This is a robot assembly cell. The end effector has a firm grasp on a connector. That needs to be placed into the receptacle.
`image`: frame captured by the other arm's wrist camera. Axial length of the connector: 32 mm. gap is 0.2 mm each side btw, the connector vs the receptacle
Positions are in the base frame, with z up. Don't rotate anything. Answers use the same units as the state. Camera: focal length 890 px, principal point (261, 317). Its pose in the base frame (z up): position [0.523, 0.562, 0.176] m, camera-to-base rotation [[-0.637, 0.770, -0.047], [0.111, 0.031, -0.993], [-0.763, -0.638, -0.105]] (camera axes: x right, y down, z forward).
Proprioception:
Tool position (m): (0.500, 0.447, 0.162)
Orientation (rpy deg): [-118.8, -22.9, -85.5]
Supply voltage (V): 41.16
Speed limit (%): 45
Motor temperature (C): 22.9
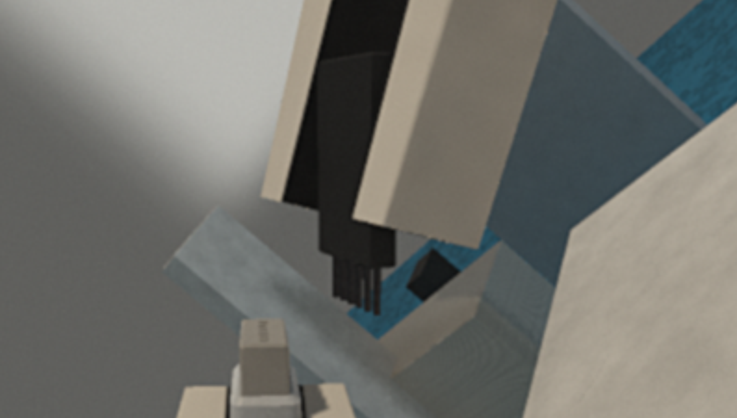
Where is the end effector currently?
(0.500, 0.447, 0.162)
